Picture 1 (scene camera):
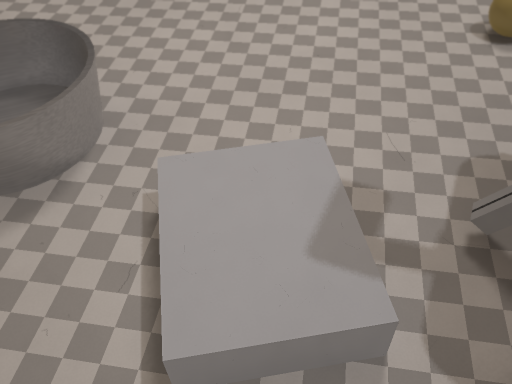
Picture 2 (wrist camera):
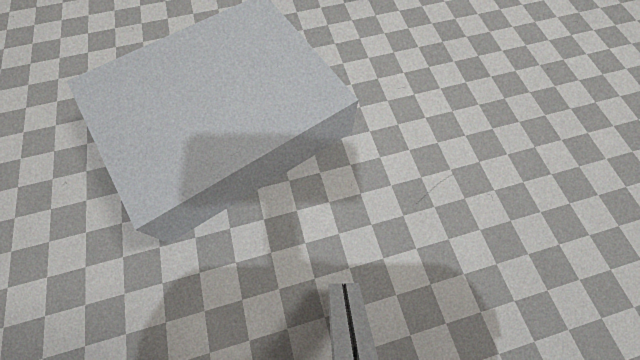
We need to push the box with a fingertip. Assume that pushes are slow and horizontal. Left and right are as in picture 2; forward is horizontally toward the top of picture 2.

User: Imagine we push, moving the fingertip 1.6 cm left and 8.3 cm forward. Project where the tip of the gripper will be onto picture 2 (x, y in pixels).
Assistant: (305, 112)

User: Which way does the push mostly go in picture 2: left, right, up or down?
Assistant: up

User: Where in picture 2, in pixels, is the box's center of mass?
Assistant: (220, 108)

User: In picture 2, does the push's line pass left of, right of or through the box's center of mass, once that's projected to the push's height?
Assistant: Right of it

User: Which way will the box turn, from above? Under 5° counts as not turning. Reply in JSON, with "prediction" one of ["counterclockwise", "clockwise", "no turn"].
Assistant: {"prediction": "counterclockwise"}

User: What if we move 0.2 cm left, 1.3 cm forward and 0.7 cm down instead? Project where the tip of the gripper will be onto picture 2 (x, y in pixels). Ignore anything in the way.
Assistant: (337, 262)

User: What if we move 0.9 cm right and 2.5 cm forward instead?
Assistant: (363, 232)

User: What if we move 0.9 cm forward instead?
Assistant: (342, 270)
